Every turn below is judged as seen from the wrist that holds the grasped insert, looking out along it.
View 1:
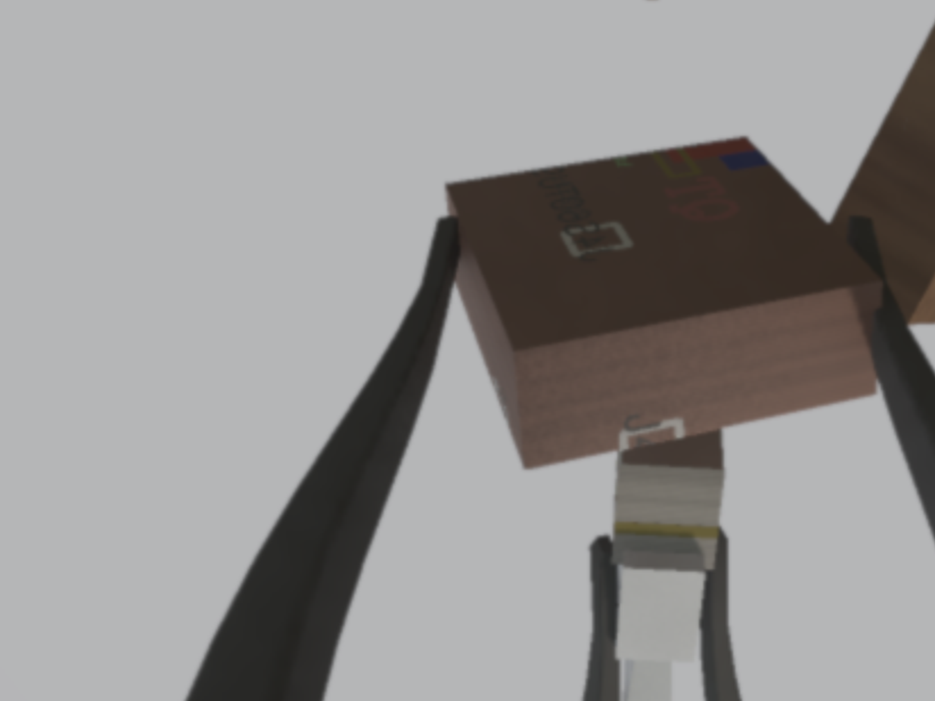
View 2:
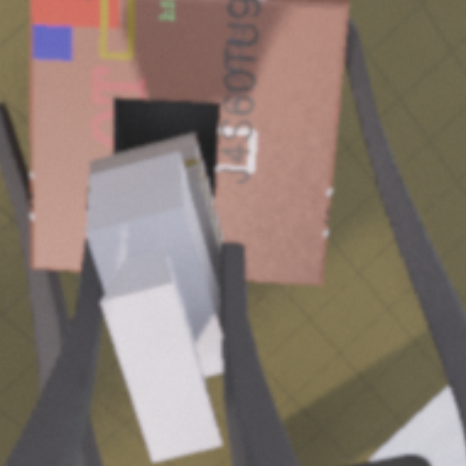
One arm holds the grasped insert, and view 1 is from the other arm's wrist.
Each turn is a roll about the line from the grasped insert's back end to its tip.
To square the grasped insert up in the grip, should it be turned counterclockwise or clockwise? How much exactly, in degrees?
Clockwise, 18°
